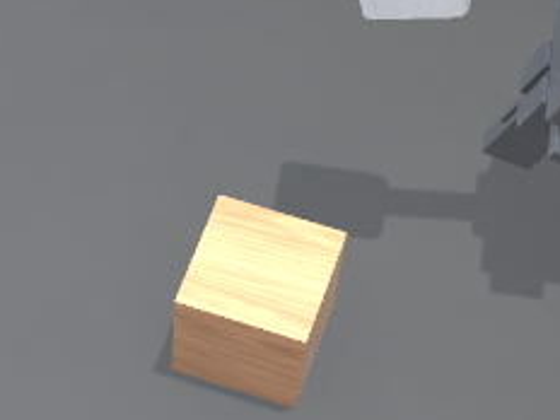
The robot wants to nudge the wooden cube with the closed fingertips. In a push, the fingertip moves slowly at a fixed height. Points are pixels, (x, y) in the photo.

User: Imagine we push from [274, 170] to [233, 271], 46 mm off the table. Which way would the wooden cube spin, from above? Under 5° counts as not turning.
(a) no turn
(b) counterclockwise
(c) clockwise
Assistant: b
